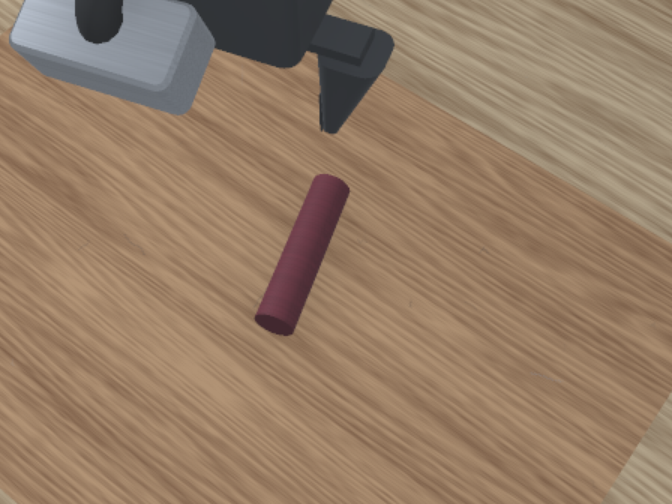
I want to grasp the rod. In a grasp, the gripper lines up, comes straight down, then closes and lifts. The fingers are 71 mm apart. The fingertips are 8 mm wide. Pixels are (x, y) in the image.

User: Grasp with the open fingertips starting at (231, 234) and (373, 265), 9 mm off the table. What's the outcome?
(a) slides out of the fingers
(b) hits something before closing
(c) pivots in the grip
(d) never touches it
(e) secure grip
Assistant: e
